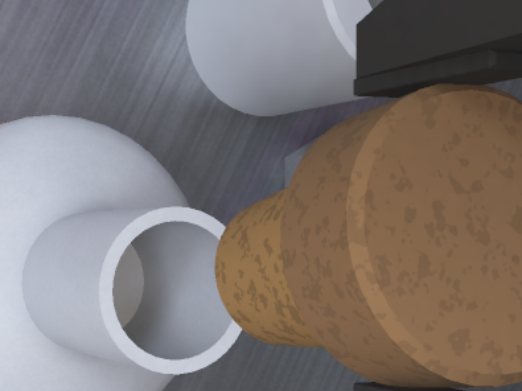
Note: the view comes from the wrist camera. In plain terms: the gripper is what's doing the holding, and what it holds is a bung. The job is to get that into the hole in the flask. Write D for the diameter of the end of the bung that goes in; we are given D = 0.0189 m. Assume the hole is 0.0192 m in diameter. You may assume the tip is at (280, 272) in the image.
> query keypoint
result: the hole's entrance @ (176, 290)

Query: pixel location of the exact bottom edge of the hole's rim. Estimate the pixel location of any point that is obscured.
(171, 359)
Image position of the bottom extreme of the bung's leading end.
(280, 345)
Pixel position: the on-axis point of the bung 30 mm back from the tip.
(462, 235)
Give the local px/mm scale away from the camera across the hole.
6.6
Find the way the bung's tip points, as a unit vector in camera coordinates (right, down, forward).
[-0.30, 0.14, 0.94]
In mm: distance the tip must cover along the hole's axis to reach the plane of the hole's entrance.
30.1 mm
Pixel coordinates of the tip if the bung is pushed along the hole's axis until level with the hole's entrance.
(164, 266)
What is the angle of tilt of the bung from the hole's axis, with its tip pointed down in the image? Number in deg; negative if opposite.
+8
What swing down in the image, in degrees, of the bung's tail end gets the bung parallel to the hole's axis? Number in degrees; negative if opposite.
+8
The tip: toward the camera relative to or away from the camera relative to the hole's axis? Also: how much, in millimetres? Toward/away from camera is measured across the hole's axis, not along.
Toward, 2.1 mm
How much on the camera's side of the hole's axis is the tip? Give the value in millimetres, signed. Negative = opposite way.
+2.1
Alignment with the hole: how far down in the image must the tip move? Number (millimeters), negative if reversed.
+3.2
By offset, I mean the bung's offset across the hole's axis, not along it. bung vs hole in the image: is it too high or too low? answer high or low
high
